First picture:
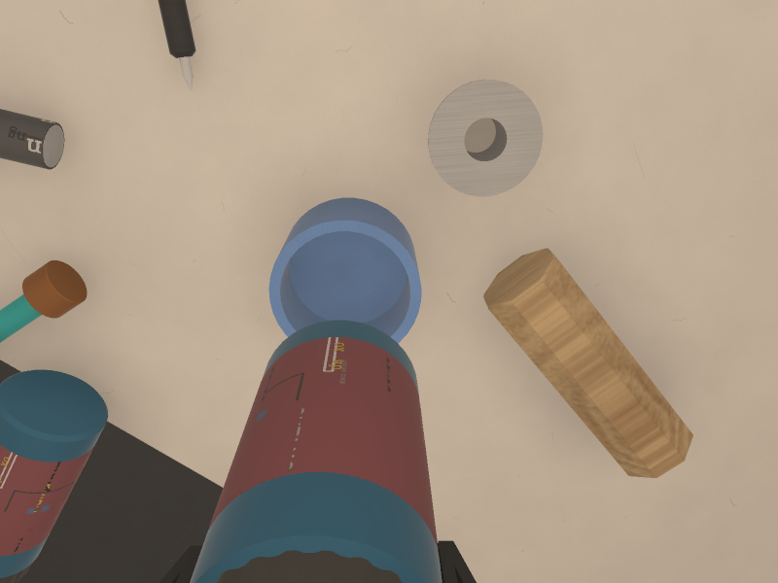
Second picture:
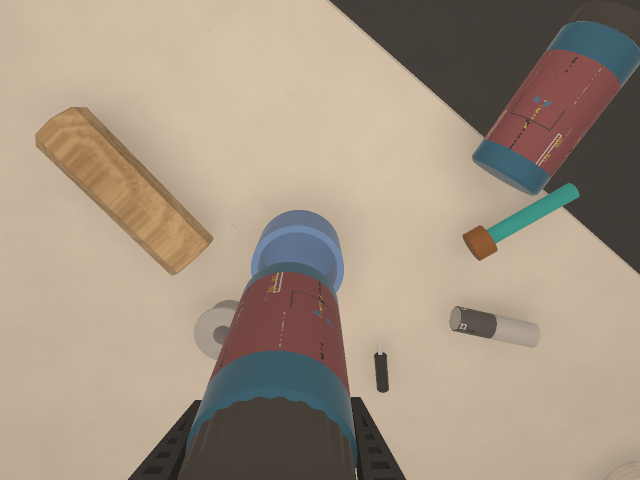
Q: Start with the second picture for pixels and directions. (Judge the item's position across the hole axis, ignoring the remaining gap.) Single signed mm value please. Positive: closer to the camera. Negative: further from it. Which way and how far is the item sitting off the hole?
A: 7.8
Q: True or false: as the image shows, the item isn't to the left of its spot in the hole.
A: False
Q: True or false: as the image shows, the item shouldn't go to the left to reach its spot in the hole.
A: True
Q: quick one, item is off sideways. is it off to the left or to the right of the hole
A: to the left
